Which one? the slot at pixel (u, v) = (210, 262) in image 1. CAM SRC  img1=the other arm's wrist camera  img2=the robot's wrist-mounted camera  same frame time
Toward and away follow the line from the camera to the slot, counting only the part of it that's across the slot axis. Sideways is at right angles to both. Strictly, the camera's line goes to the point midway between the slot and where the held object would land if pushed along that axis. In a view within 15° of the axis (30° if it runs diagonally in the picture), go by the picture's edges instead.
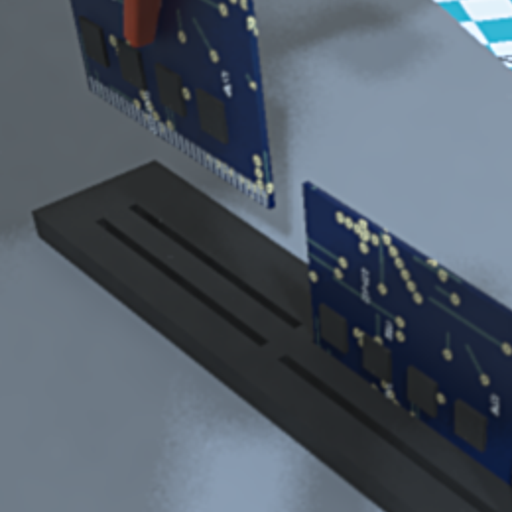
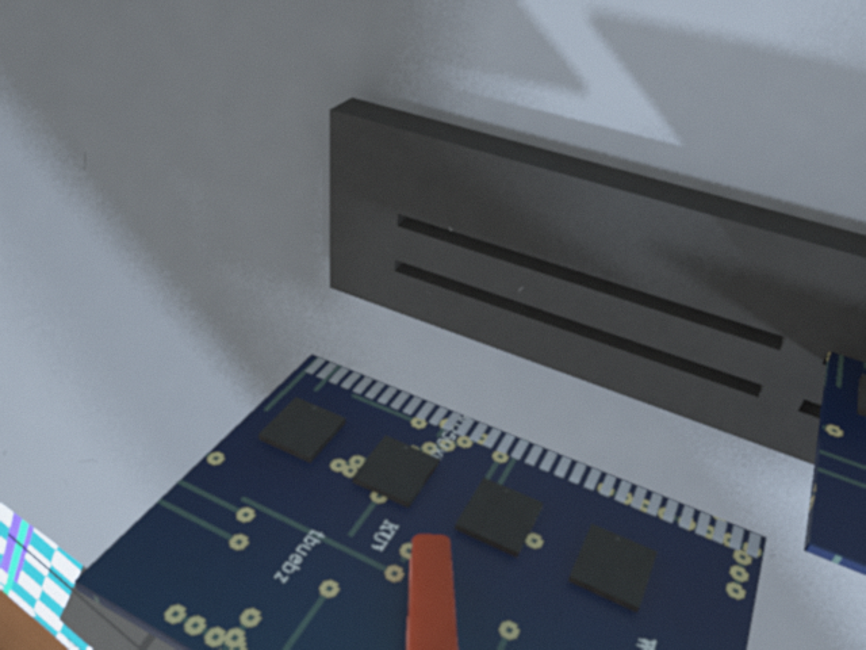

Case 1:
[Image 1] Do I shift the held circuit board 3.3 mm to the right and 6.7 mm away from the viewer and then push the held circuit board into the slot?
Yes. It's already straight, so go ahead.
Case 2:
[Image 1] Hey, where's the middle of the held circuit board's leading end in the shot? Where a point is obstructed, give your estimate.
(177, 146)
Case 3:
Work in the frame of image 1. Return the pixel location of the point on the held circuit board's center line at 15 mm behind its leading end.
(165, 77)
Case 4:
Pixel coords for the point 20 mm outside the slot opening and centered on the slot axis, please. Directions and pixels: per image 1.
(199, 186)
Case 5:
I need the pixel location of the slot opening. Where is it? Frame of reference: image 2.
(573, 276)
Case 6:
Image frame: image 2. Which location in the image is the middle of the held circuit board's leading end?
(515, 439)
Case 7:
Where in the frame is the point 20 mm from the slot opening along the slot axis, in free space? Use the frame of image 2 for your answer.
(531, 339)
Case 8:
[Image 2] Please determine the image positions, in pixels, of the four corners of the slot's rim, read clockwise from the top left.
(399, 213), (784, 336), (778, 350), (398, 226)
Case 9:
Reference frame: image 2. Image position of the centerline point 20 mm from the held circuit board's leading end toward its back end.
(452, 546)
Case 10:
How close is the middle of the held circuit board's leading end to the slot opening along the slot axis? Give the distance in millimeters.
33.8 mm
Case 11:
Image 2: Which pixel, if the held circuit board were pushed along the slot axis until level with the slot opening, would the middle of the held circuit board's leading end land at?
(589, 315)
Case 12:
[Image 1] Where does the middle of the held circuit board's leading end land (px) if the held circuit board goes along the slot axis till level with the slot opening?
(199, 280)
